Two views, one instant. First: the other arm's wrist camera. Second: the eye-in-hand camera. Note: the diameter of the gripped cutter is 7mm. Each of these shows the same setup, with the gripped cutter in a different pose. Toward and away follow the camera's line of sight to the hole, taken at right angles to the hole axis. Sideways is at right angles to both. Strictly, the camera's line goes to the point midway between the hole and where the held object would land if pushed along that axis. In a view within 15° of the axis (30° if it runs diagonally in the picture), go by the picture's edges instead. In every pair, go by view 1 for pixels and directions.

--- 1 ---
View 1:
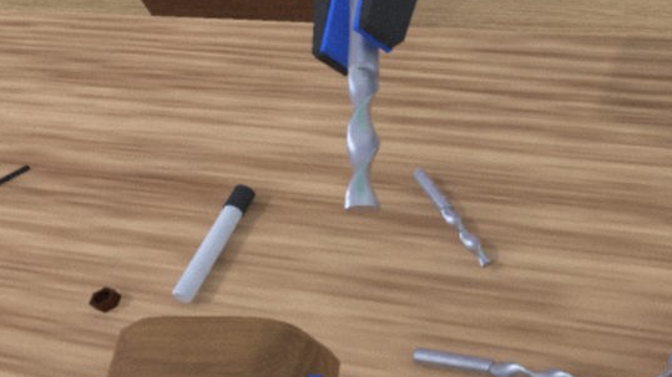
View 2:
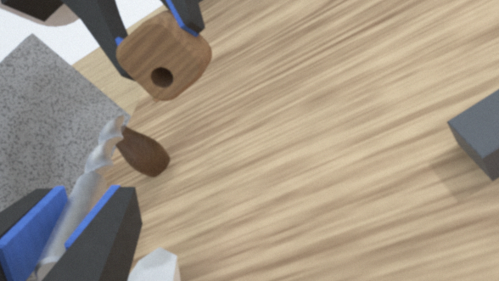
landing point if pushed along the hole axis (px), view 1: x=343, y=347

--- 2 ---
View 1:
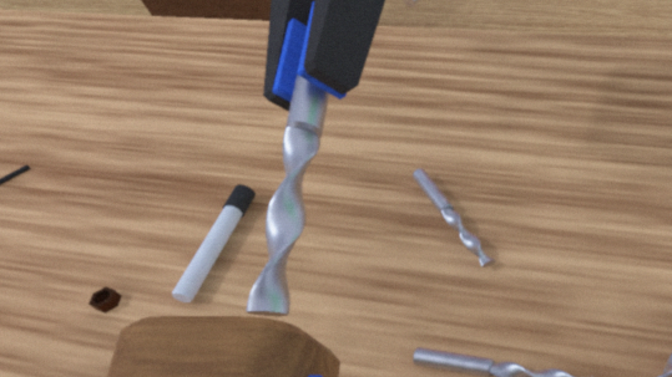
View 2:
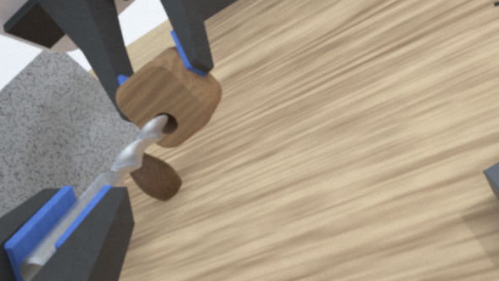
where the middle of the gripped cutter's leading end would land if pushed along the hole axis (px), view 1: x=261, y=343
